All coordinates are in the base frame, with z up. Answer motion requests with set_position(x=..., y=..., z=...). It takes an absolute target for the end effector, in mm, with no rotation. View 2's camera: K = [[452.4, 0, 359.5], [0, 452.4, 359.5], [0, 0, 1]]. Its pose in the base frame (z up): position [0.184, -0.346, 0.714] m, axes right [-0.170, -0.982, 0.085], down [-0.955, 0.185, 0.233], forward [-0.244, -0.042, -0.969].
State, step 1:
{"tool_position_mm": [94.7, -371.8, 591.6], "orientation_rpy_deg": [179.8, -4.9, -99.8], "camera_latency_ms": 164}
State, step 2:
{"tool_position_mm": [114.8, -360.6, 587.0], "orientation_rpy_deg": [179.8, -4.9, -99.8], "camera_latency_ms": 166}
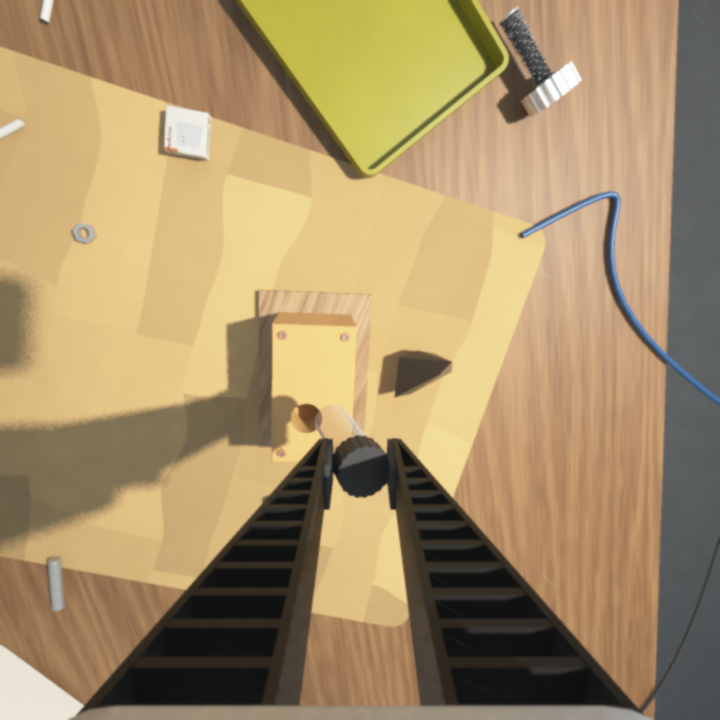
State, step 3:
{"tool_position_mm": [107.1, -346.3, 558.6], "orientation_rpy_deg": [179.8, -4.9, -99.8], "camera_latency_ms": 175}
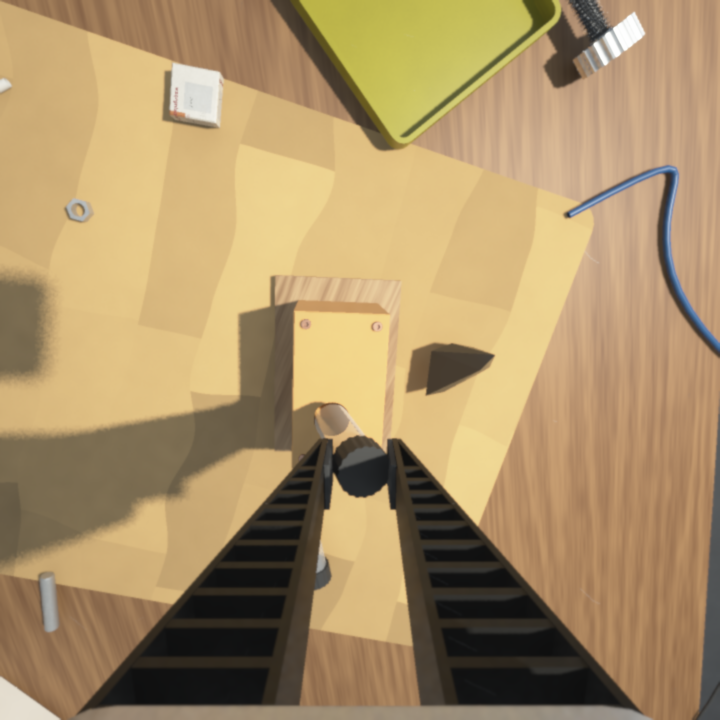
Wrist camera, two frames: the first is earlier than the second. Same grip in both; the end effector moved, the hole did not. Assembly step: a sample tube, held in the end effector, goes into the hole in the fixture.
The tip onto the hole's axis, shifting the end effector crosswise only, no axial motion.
set_position(x=103.7, y=-346.0, z=558.6)

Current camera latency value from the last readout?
175 ms

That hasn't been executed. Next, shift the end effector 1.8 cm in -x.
set_position(x=89.1, y=-346.3, z=558.6)
